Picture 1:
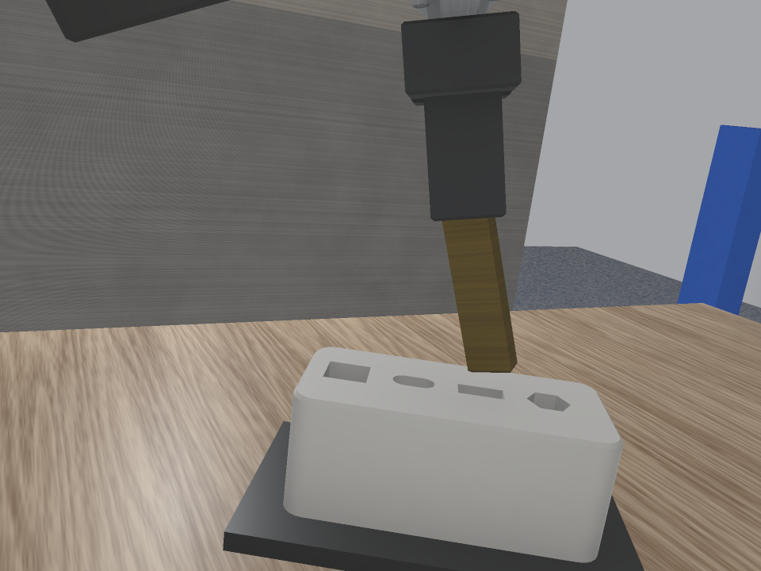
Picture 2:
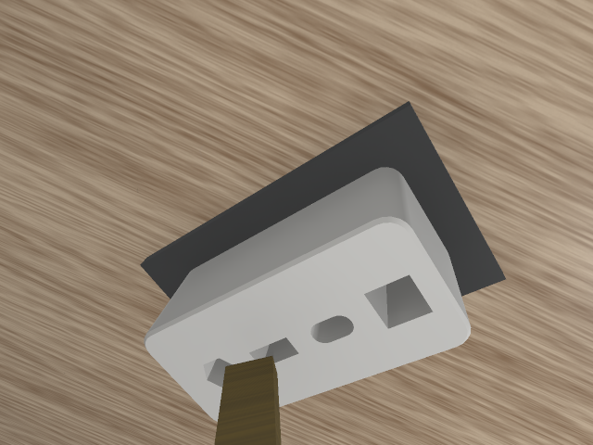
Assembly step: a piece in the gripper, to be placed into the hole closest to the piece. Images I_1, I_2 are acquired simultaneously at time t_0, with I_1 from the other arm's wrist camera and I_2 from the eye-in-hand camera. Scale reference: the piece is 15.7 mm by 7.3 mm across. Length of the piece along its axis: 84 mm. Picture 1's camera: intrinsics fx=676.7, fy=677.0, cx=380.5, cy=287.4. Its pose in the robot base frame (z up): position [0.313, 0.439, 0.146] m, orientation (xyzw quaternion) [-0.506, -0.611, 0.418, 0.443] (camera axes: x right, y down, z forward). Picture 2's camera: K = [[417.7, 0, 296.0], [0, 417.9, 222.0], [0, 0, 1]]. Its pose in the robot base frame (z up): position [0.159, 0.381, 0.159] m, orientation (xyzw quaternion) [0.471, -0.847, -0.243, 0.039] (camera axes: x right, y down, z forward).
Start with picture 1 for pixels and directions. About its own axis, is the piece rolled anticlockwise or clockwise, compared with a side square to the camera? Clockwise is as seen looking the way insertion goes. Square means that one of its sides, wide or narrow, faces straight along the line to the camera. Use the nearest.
clockwise
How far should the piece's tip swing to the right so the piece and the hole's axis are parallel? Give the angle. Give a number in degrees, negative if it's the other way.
-17
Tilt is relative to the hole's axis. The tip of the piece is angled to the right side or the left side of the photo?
It is angled to the right side.
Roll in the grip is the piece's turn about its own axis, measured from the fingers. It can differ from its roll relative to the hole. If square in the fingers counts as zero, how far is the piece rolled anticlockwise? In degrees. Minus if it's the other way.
-23
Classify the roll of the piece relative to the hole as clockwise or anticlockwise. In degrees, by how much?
clockwise, 22°
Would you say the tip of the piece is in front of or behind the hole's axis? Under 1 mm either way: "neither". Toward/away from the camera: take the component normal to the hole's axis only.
in front
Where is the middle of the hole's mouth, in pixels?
x=480, y=391
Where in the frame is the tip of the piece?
x=493, y=369
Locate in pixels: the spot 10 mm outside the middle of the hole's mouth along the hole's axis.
x=485, y=365
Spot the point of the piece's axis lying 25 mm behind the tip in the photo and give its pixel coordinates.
x=482, y=301
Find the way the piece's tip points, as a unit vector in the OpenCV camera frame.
[0.19, 0.95, 0.25]
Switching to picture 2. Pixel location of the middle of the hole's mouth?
x=273, y=353
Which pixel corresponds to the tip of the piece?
x=251, y=368
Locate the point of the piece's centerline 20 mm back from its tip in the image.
x=249, y=411
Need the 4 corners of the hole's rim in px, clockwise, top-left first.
x=248, y=352, x=286, y=337, x=299, y=353, x=261, y=368
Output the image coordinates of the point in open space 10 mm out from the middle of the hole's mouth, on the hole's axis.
x=267, y=374
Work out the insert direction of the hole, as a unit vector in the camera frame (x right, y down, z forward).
[0.16, -0.45, 0.88]
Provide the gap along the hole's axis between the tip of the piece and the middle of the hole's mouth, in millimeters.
11 mm
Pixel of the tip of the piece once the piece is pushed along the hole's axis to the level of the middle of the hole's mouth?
x=259, y=344
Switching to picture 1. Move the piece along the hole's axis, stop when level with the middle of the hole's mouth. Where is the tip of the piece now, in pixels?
x=487, y=398
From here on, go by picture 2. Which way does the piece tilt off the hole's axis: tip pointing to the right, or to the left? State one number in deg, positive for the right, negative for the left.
-10
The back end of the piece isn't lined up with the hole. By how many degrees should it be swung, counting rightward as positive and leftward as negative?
-10°
